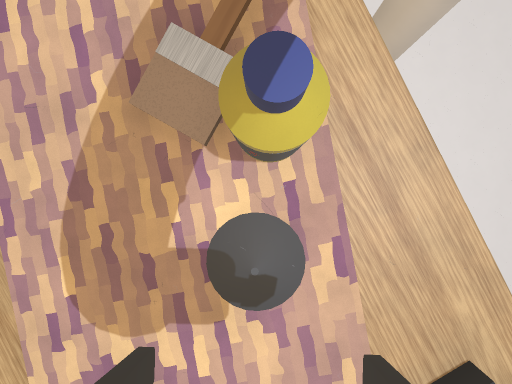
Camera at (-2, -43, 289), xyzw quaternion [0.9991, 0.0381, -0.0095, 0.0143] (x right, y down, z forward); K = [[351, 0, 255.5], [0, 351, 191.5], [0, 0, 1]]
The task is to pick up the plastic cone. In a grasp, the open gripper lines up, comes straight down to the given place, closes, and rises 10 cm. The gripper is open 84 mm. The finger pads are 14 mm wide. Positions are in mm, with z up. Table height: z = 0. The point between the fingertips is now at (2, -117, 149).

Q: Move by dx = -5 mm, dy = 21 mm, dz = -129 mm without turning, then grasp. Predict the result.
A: It slips out of the fingers as they lift.

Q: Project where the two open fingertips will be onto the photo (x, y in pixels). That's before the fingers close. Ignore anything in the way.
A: (201, 249) and (310, 252)

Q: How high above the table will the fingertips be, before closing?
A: 20 mm
